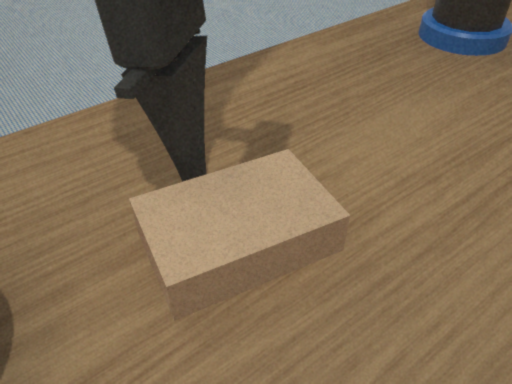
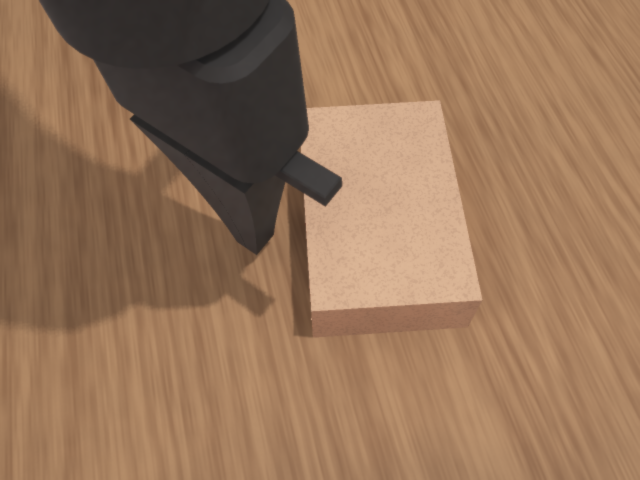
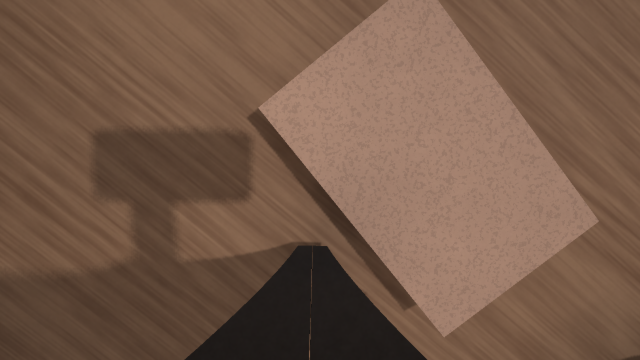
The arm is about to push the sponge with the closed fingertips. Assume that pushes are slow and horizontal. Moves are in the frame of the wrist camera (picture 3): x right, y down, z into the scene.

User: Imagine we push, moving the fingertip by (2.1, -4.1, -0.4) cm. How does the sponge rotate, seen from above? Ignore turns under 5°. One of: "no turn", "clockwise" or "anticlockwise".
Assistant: clockwise

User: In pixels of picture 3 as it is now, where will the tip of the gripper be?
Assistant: (366, 156)

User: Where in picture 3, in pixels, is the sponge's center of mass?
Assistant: (420, 163)
